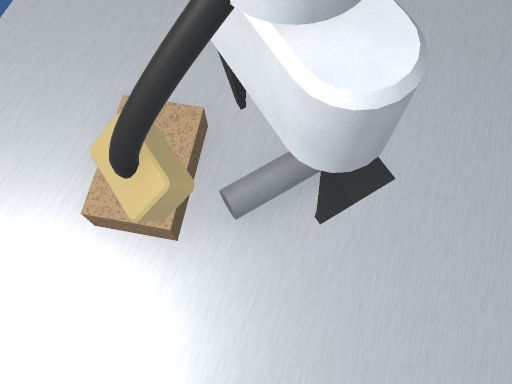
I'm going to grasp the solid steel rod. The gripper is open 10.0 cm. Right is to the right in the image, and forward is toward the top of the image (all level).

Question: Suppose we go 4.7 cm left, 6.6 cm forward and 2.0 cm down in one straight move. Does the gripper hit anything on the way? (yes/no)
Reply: no
